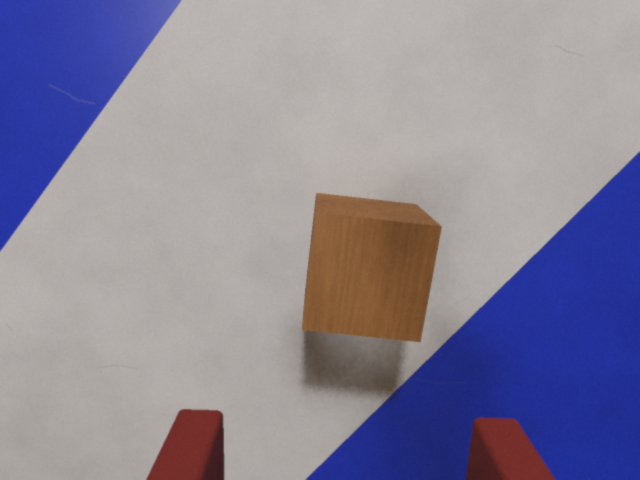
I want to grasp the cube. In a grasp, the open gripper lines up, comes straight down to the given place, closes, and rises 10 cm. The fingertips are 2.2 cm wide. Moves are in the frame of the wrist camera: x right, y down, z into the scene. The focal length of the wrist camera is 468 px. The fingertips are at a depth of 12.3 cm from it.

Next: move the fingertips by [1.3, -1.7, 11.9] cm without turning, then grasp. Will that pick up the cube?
Yes.

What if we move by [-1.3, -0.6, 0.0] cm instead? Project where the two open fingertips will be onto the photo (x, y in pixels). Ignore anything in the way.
[175, 422] and [418, 429]

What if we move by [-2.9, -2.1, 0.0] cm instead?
[116, 365] and [359, 372]

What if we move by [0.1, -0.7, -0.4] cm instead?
[224, 424] and [474, 431]

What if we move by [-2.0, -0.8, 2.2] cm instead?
[175, 389] and [380, 395]

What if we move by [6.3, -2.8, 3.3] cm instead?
[432, 317] and [622, 322]

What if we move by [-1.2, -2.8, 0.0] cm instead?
[180, 340] and [422, 347]

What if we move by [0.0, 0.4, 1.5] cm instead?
[235, 435] and [451, 441]
